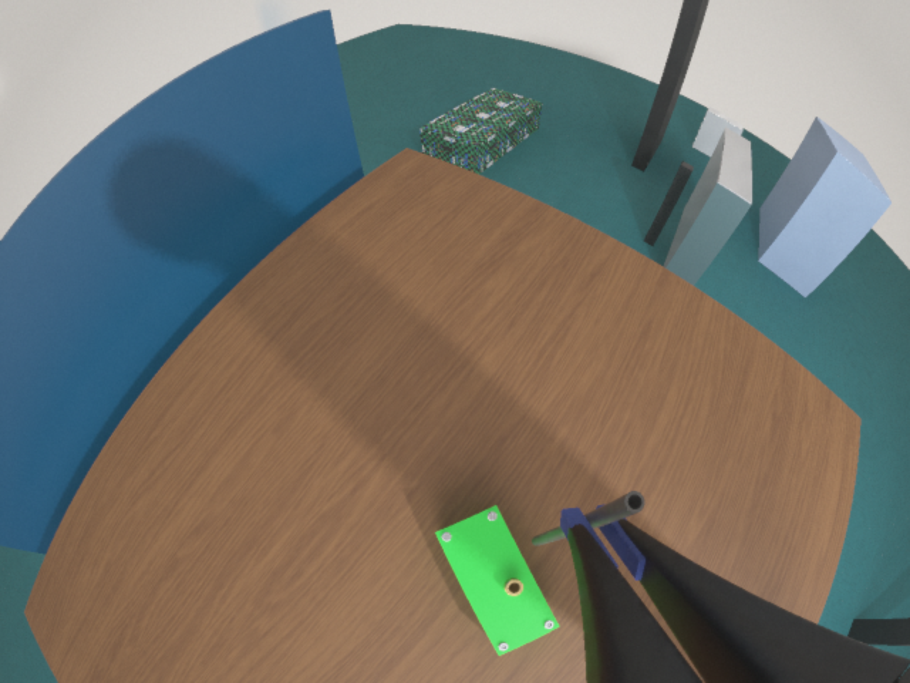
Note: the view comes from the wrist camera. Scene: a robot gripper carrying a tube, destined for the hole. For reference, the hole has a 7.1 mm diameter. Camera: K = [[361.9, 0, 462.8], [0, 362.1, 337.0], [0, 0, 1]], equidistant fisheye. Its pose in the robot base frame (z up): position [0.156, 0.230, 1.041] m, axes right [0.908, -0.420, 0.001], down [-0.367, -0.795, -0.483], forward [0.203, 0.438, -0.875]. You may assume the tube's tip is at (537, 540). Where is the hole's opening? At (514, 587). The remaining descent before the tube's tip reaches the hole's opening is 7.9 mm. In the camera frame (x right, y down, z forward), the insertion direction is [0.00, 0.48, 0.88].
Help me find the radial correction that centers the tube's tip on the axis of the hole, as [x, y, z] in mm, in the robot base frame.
[-24.8, -22.3, 0.0]
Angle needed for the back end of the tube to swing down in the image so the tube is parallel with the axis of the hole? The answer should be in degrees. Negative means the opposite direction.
7
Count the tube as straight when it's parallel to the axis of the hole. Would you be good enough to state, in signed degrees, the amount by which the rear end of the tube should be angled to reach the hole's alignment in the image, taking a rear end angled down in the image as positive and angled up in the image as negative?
+7°
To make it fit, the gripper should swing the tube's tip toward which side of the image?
Right
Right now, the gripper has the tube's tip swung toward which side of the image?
Left
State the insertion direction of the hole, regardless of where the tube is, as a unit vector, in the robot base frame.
[0.00, 0.00, -1.00]
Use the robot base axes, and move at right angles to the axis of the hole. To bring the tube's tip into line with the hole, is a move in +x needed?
No
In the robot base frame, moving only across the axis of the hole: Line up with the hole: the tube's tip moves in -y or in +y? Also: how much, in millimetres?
-y, 22.3 mm
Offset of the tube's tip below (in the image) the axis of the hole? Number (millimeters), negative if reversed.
-30.6
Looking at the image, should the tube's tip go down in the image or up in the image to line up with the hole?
Down
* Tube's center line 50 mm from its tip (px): (559, 532)
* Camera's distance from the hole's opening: 23.9 cm
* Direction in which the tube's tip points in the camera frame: [-0.03, 0.59, 0.81]
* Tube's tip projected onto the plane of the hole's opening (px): (534, 540)
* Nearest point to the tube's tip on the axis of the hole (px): (516, 590)
